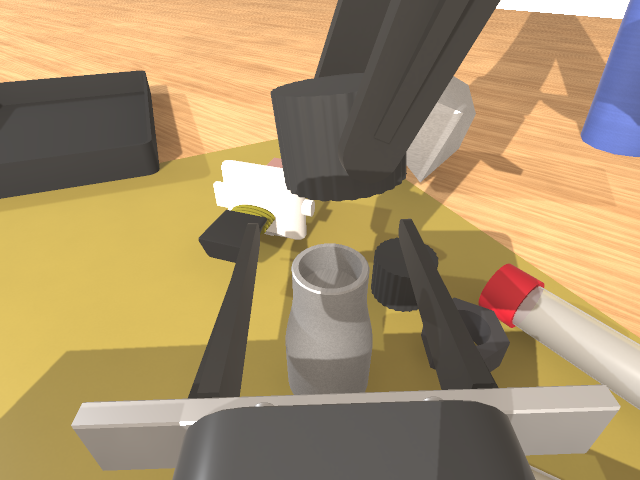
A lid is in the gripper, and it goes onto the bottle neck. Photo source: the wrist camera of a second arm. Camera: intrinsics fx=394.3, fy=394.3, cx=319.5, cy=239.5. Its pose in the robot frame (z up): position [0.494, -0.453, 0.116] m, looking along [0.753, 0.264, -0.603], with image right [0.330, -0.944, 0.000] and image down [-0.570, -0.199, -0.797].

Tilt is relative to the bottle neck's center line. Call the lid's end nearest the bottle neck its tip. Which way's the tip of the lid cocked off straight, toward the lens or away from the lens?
Toward

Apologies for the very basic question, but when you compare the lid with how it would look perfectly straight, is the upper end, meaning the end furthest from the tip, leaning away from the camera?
Yes

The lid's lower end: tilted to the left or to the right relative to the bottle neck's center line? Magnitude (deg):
7° right

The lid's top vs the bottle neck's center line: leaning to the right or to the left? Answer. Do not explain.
Left

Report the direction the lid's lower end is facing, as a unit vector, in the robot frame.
[-0.09, -0.15, -0.98]

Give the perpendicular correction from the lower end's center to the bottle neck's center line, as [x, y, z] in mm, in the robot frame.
[5.1, 4.6, 0.0]

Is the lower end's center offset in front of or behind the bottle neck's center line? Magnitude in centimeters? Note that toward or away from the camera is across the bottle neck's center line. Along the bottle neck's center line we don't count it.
0.6 cm in front

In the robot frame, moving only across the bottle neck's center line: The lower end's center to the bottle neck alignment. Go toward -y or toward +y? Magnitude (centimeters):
0.5 cm +y
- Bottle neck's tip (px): [330, 266]
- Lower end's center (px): [345, 176]
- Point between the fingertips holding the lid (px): [336, 149]
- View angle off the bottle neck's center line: 49°
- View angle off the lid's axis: 70°
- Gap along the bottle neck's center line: 3.2 cm
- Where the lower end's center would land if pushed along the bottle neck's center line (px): [340, 281]
